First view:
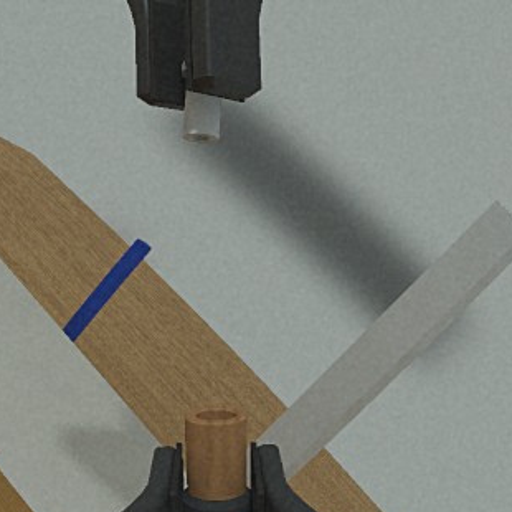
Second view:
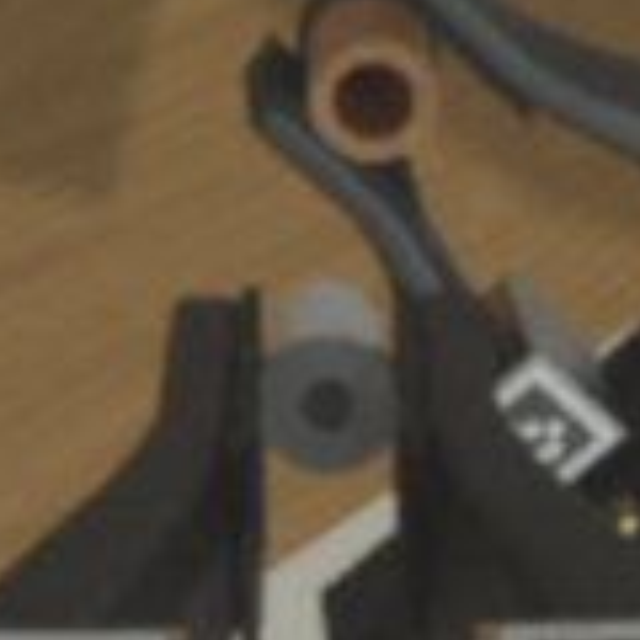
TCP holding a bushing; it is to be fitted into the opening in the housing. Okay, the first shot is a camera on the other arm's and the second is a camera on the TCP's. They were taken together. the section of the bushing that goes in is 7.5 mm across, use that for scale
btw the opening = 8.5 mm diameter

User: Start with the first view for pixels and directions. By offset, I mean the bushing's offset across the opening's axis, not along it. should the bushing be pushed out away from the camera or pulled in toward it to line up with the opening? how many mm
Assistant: pulled in toward the camera, 6 mm
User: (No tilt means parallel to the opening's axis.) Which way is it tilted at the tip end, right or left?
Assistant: left
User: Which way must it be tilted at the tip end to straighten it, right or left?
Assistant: right
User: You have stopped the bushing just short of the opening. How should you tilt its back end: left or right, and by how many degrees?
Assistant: Left, 6°
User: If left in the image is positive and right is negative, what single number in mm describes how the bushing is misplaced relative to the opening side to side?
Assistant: +2 mm
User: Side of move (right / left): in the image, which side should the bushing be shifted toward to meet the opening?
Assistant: Right
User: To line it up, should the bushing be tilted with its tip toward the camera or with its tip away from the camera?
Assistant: Tilt it 6° with its tip away from the camera.
